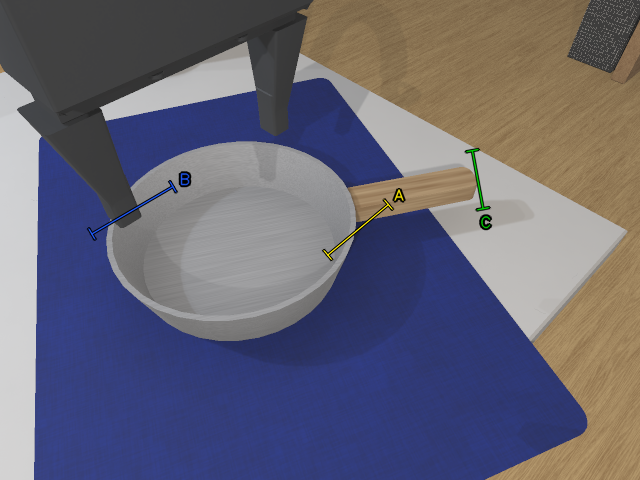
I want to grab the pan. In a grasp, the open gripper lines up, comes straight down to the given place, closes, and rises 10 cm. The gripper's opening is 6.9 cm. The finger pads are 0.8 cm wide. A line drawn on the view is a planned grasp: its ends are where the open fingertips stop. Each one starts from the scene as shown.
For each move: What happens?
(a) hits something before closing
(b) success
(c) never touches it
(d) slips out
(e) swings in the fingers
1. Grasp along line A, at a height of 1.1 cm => a
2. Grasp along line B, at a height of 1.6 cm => a
